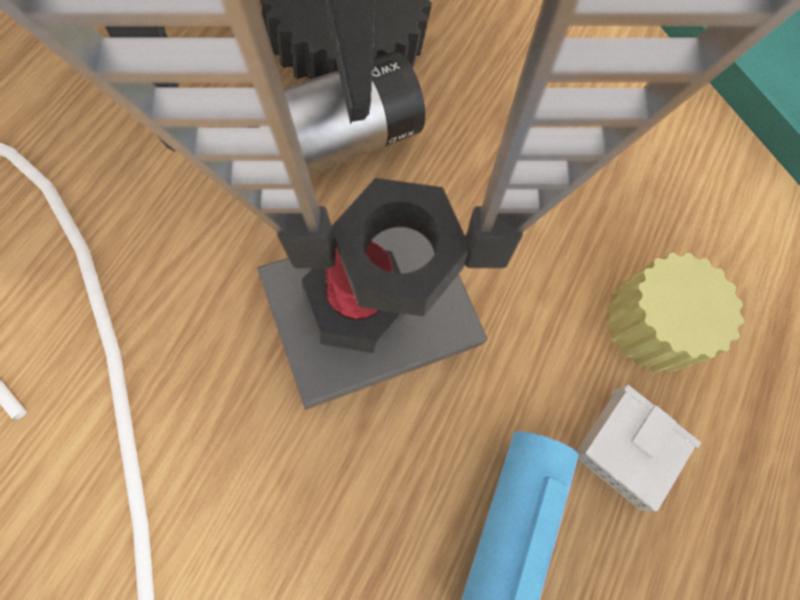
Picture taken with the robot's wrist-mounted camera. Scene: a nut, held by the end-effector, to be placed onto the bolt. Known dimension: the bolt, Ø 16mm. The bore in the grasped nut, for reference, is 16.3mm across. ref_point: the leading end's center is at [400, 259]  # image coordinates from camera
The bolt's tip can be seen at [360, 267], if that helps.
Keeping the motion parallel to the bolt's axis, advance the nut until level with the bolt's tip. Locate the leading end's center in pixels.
[397, 266]
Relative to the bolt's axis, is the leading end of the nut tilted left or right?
right
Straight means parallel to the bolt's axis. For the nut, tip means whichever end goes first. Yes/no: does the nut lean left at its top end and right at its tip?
yes
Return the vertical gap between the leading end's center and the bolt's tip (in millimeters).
5 mm
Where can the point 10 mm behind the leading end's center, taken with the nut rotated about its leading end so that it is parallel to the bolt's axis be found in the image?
[405, 241]
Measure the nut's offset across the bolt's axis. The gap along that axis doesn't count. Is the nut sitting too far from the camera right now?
Yes
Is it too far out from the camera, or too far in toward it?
Too far out from the camera, 2 mm.
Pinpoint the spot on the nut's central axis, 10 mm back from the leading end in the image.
[400, 243]
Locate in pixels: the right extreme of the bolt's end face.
[390, 274]
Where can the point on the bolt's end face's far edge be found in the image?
[366, 240]
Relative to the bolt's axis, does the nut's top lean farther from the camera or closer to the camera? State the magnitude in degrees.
closer, 3 degrees
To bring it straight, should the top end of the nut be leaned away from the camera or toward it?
Lean it 3 degrees away from the camera.
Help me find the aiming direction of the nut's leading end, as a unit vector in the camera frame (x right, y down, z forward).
[0.00, 0.29, 0.96]
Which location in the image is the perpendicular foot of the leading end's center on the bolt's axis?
[361, 260]
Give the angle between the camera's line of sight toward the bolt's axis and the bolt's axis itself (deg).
22 degrees
